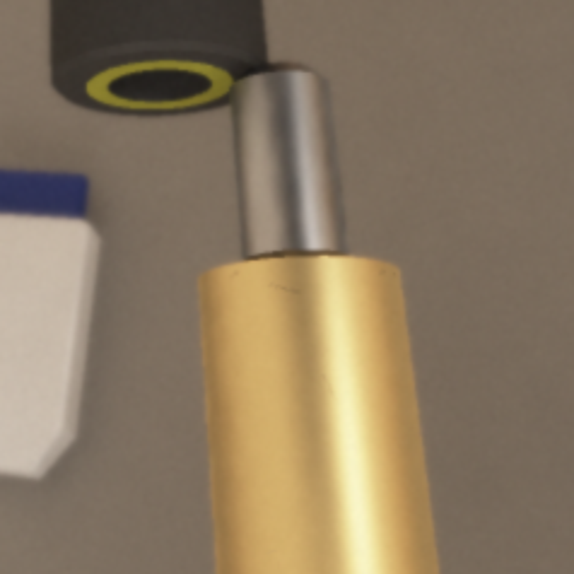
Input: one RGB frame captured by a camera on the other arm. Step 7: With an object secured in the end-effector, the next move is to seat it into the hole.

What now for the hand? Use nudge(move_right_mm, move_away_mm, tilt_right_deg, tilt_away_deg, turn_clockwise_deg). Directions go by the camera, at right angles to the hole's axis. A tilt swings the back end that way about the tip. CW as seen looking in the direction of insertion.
nudge(-6.6, 1.3, 0, 0, 0)
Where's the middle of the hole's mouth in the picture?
(159, 85)
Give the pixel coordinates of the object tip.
(277, 73)
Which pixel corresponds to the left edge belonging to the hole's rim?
(107, 88)
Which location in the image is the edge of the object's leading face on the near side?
(278, 61)
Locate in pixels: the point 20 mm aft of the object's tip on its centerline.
(315, 465)
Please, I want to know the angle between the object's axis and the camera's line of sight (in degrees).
71 degrees
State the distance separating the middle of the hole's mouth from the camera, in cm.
7.3 cm
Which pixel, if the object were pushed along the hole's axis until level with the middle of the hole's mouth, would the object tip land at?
(277, 71)
